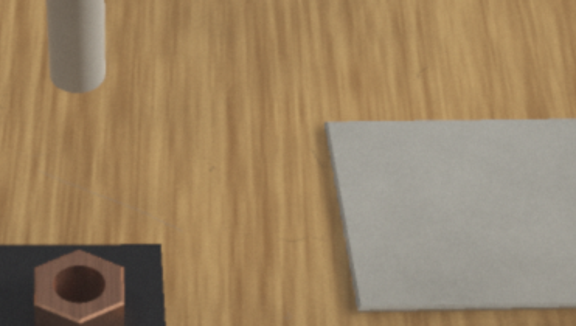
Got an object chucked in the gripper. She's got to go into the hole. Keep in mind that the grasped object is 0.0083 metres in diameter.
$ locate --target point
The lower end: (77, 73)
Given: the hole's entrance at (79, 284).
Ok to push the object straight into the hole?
No. Tilt the object's upper end 5 degrees further from the camera, pivoting on its lower end. Then guide it straight in.
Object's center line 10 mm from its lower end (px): (75, 22)
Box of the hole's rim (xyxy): [53, 265, 105, 303]
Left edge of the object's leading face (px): (49, 73)
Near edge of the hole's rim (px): (79, 303)
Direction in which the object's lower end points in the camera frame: [0.00, 0.59, 0.81]
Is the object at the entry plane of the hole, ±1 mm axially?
No
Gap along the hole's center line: 45 mm
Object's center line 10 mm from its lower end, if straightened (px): (77, 18)
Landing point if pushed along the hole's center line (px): (78, 284)
